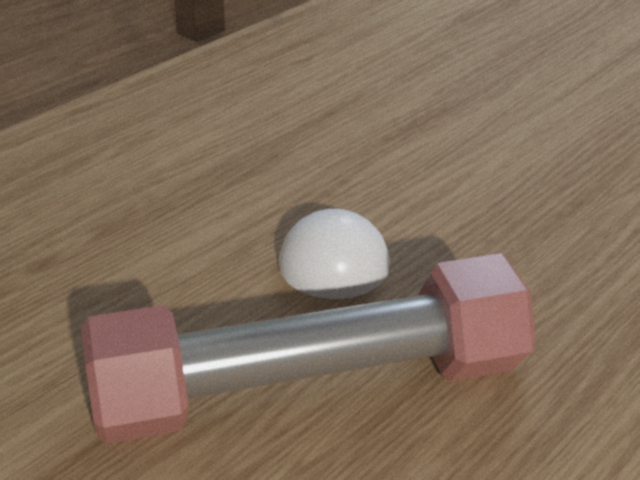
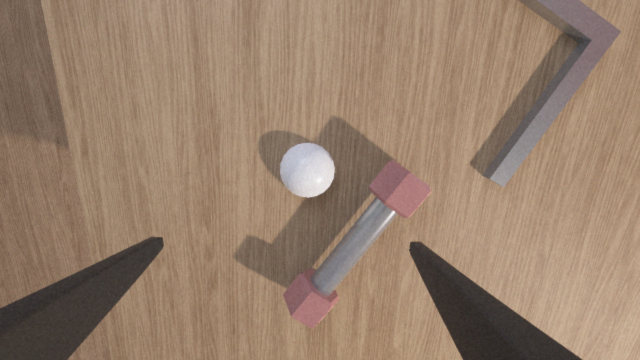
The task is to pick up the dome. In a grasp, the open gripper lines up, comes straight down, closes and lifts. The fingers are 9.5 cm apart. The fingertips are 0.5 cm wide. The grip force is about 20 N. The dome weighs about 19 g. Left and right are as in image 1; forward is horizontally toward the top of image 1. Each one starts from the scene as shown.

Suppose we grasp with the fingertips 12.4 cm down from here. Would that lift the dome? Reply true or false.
false

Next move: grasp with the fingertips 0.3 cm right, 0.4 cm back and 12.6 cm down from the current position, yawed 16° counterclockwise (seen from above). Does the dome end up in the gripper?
No.
